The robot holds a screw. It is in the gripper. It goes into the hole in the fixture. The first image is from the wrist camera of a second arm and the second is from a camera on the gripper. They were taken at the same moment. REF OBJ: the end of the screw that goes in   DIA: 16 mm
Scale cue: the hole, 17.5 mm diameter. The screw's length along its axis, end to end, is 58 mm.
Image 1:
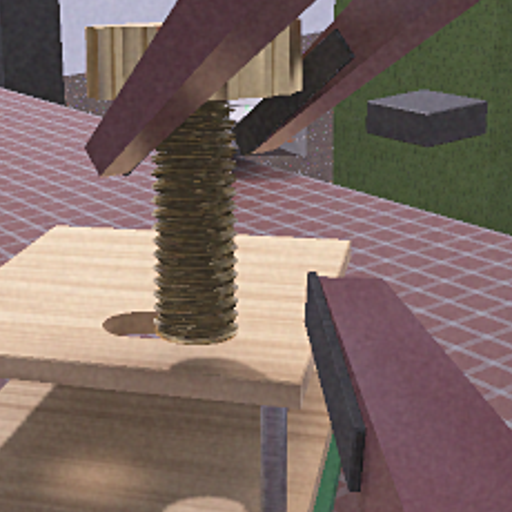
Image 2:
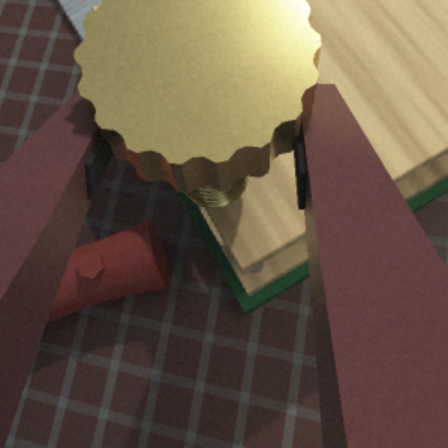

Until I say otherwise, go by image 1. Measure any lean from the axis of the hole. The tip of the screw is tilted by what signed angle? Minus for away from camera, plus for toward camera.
+3°
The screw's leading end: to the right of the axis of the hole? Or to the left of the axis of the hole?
Right
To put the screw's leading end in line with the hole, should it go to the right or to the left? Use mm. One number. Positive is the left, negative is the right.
+10.1
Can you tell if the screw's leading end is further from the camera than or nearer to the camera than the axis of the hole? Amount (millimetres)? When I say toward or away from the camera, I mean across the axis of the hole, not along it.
Nearer, 22.0 mm
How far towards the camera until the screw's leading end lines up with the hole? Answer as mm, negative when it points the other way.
-22.0
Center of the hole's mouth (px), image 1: (144, 324)
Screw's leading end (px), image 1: (195, 333)
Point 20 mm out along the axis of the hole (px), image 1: (142, 232)
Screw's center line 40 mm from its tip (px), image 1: (193, 122)
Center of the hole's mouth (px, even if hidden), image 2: (252, 94)
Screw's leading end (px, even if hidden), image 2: (214, 175)
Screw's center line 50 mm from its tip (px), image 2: (199, 71)
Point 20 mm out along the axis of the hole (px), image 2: (249, 58)
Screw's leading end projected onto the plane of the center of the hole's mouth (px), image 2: (216, 183)
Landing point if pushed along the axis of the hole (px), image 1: (196, 362)
